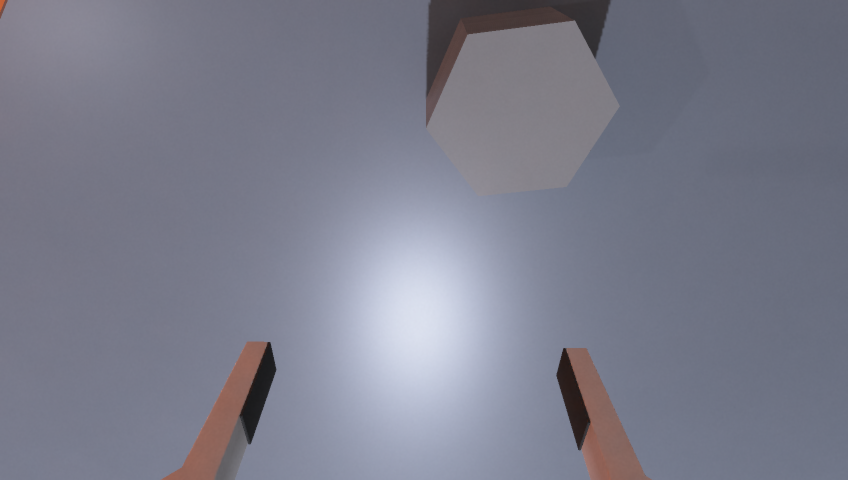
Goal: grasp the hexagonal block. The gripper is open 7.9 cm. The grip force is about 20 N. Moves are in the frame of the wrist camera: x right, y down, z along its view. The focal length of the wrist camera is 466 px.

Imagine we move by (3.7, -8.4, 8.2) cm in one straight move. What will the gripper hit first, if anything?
The hexagonal block
